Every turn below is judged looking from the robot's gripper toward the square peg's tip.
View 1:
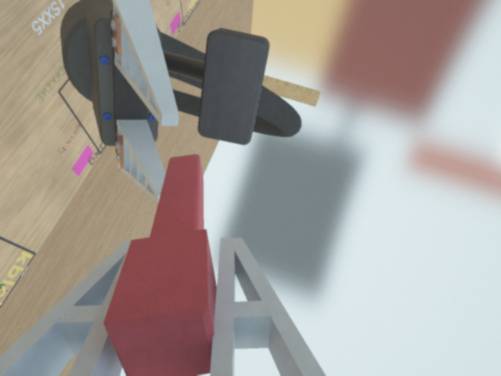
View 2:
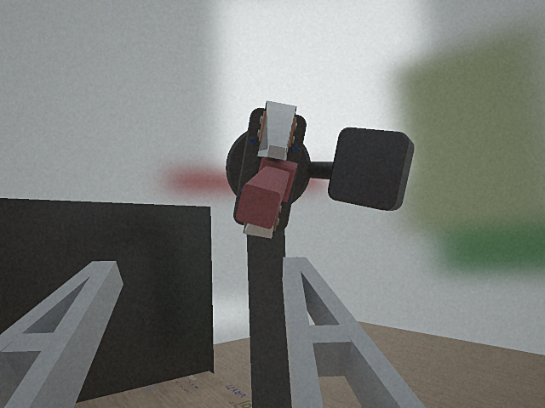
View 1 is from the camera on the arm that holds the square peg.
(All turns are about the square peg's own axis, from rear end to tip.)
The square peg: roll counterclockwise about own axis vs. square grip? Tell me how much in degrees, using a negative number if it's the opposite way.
+5

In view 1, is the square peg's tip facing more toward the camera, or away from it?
away
